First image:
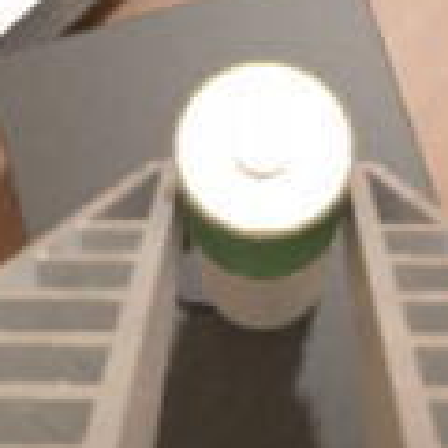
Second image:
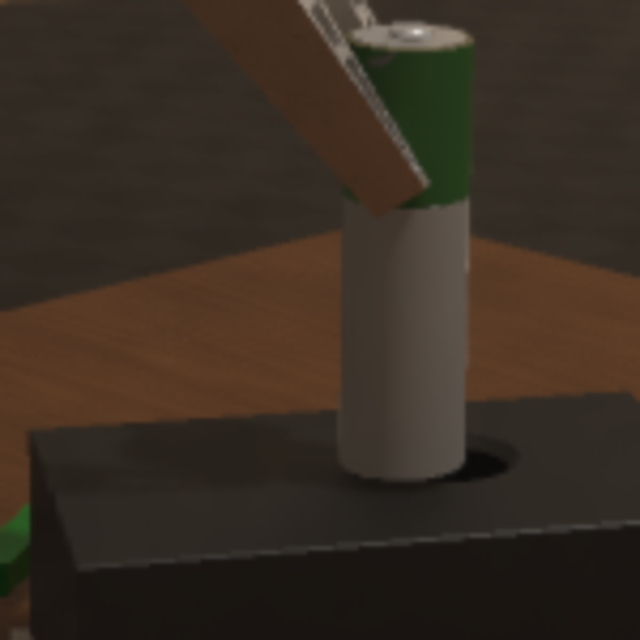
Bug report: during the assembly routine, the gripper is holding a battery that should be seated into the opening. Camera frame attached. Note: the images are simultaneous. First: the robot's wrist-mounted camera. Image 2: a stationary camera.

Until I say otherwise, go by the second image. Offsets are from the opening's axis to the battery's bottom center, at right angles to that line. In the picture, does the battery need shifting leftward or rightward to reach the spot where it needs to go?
It needs shifting rightward.
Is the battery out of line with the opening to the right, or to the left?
left
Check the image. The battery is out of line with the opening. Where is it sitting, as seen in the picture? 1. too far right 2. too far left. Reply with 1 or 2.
2
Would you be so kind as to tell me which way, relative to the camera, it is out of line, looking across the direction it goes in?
Toward the camera
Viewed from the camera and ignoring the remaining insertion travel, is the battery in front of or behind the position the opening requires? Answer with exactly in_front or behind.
in_front
